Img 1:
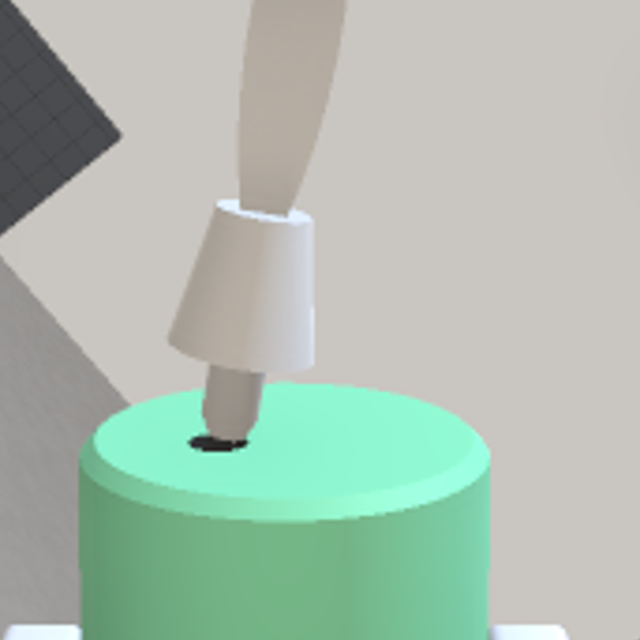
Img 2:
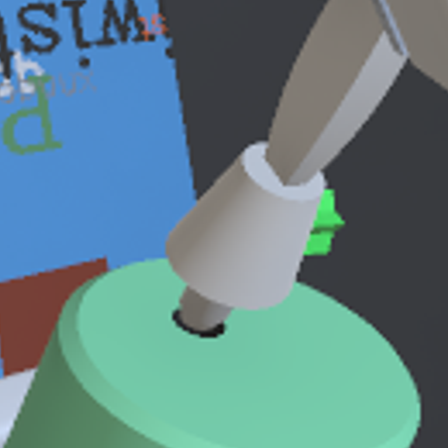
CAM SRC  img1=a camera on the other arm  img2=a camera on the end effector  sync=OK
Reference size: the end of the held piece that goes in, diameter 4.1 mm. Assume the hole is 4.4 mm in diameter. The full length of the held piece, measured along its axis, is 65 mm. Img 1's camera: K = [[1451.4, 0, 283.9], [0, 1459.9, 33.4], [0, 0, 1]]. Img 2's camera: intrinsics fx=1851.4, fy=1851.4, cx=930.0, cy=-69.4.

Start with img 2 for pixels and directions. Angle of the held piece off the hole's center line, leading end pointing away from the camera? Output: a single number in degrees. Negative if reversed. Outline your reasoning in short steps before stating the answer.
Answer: Leading end at [197, 318]
20 mm back along its center line: [304, 136]
If it were straight, that would be at [289, 111]
The difference has a component of 14.7 px closer to the camera
At about 5.19 px/mm, that's 14.7 / 5.19 = 2.8 mm
Its back end leans asin(2.8 / 20) = 8° that way, so its leading end points farther from the camera
=> 8
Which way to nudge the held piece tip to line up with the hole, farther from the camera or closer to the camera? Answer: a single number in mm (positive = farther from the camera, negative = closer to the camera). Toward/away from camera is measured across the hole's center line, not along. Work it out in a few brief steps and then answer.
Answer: Img 2: leading end at [197, 318], hole at [198, 321]
Img 1: leading end at [226, 434], hole at [218, 442]
Let g be the gap along the axis, d the offset away from img 2's camera, and s the offset to the right in img 2
s ≈ -0.2 mm
In img 2 it looks 0.2 mm out along the axis: 0.87 g + 0.5 d = 0.2
In img 1 it looks 0.6 mm across the axis (right is positive): -0.69 d + 0.72 s = 0.6
Solving: g = 0.8 mm, d = -1.1 mm
=> 1.1
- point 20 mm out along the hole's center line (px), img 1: [217, 165]
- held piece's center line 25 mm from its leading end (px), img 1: [284, 90]
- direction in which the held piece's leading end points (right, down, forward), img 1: [-0.17, 0.98, 0.06]
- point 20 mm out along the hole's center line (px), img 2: [290, 116]
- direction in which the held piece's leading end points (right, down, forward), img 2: [-0.54, 0.79, 0.29]
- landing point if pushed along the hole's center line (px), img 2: [193, 327]
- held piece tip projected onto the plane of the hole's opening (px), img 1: [226, 446]
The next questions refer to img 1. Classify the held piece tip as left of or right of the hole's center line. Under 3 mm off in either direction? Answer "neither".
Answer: neither
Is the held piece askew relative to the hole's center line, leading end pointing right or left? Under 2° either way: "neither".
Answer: left
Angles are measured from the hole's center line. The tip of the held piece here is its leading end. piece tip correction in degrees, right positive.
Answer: 10
